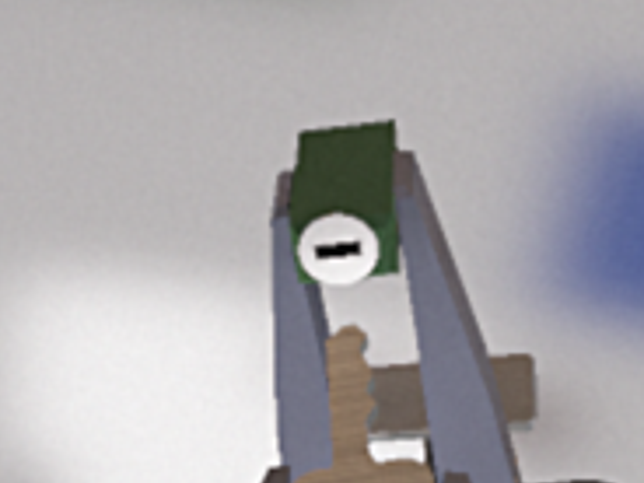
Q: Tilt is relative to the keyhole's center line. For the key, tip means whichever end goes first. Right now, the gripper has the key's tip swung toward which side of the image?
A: Left
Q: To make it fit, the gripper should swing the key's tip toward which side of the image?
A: Right
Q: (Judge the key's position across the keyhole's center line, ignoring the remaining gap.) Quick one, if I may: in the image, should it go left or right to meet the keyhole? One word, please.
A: left
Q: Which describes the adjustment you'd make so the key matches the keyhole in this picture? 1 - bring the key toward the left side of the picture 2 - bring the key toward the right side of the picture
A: 1
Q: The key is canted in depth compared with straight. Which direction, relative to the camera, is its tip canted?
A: Toward the camera
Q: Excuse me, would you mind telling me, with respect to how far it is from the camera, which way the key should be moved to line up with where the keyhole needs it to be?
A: Nearer the camera
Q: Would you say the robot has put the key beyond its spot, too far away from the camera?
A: Yes
